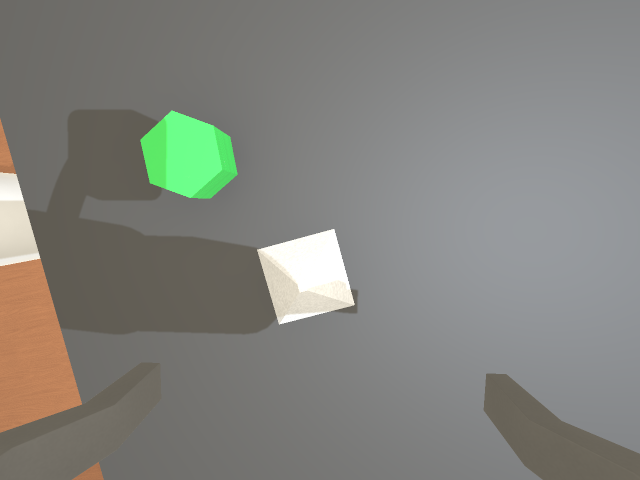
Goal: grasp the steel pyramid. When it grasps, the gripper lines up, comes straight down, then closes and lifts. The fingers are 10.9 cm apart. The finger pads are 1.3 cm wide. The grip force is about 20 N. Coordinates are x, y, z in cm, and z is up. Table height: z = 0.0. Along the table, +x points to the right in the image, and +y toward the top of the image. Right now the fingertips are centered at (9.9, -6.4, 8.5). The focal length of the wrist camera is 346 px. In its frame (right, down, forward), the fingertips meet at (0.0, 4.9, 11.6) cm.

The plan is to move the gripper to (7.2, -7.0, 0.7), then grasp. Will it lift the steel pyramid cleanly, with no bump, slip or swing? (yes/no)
no

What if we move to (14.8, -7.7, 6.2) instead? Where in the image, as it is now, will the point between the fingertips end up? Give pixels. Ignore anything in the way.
(443, 389)

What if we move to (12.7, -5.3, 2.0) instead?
(379, 301)

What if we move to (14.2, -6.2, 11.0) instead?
(483, 435)

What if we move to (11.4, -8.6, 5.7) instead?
(358, 403)

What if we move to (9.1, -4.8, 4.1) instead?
(304, 303)
